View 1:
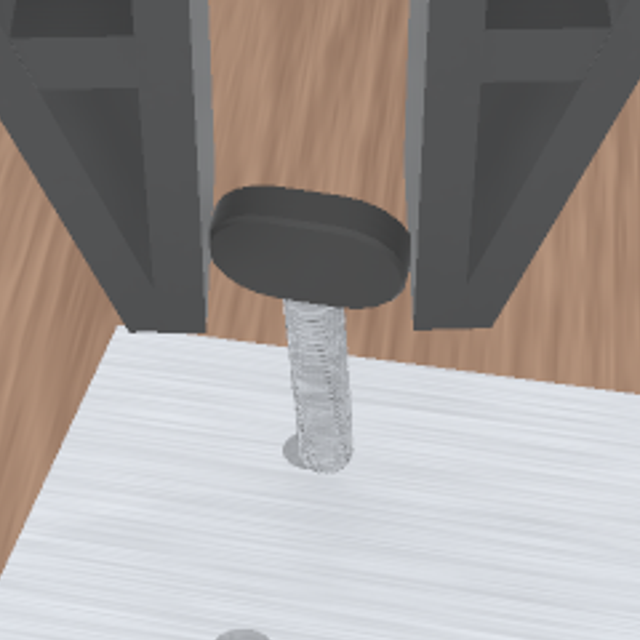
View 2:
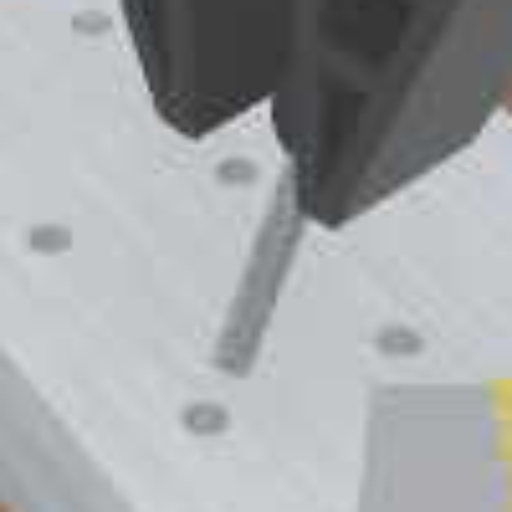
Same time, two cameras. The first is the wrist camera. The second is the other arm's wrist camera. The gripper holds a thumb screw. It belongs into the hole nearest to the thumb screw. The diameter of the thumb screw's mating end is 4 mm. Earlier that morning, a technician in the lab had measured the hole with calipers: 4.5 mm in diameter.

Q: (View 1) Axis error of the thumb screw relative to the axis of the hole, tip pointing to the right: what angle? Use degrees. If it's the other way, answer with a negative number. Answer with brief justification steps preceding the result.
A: Tip at (326, 451)
30 mm back along its center line: (305, 212)
If it were straight, that would be at (328, 78)
The difference has a component of 22.4 px to the left
At about 16.46 px/mm, that's 22.4 / 16.46 = 1.4 mm
Its top leans asin(1.4 / 30) = 3° that way, so its tip points to the right
So: 3

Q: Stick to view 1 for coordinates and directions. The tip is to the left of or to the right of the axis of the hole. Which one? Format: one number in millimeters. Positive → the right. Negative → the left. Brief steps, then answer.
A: Tip at (326, 451), hole at (312, 449)
Gap along the axis ≈ 3.3 mm
Pushed straight in, it lands at (326, 485)
Its miss has a component of 14.1 px to the right
Scale that way ≈ 13.33 px/mm
Offset = 14.1 / 13.33 = 1.1 mm
So: 1.1

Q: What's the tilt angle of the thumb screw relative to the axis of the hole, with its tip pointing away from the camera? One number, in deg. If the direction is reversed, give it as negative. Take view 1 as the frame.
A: 22

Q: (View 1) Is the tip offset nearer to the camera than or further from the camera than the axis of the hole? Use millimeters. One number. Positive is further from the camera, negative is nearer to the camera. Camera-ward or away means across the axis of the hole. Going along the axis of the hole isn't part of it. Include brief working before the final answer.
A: View 1: tip at (326, 451), hole at (312, 449)
View 2: tip at (229, 366), hole at (204, 418)
Let g be the gap along the axis, d the offset away from view 1's camera, and s the offset to the right in view 1
s ≈ 1.1 mm
In view 1 it looks -0.1 mm out along the axis: 0.76 g + 0.65 d = -0.1
In view 2 it looks 4.9 mm out along the axis: 0.73 g - 0.49 d + 0.48 s = 4.9
Solving: g = 3.3 mm, d = -4.0 mm
So: -4.0
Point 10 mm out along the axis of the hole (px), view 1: (312, 342)
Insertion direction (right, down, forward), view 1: [0.03, 0.64, 0.77]
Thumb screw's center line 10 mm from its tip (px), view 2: (265, 274)
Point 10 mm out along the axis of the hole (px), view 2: (207, 337)
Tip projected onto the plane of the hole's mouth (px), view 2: (228, 392)

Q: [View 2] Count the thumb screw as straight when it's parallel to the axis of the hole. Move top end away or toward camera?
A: toward

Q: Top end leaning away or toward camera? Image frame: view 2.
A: away
